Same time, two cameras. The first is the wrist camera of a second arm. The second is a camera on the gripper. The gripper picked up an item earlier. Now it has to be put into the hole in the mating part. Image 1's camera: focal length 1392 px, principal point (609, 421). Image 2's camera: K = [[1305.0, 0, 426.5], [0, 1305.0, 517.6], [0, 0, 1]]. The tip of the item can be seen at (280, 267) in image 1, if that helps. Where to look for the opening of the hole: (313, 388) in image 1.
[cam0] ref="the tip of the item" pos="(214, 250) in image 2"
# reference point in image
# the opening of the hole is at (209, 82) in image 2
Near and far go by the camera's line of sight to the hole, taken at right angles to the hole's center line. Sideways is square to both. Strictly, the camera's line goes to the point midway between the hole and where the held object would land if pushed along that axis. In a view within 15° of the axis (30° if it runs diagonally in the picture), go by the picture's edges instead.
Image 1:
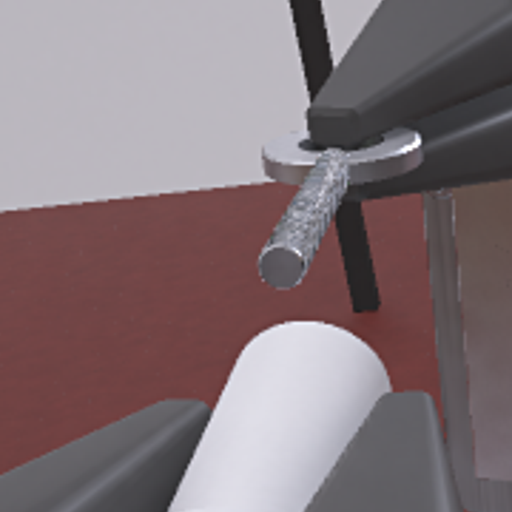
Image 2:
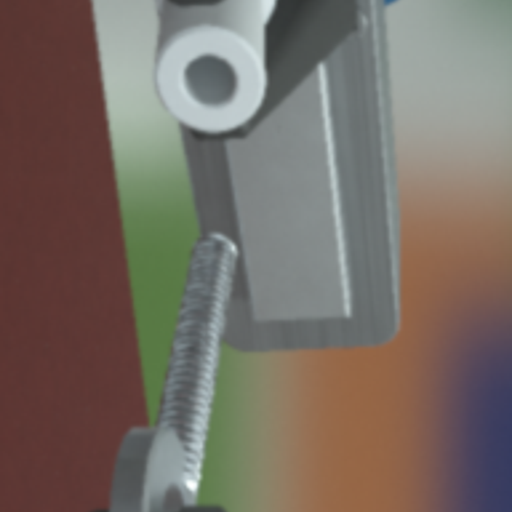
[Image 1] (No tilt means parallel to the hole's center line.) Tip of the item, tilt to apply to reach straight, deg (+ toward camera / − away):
-5°

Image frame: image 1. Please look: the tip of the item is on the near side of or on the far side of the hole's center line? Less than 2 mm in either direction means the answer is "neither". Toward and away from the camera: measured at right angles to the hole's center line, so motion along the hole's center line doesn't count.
far side

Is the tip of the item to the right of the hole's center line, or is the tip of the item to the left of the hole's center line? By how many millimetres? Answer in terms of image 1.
5.5 mm left

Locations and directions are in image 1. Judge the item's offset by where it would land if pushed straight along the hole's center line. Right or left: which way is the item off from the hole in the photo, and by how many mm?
Left, 5.5 mm
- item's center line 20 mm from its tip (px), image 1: (318, 198)
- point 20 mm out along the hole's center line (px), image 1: (355, 268)
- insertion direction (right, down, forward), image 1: [0.01, 0.51, -0.86]
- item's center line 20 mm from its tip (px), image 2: (188, 393)
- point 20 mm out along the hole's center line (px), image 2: (204, 182)
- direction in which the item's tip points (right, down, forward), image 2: [-0.01, -0.70, 0.71]
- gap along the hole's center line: 20.9 mm
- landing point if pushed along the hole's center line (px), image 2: (218, 141)
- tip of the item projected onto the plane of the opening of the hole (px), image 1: (222, 393)
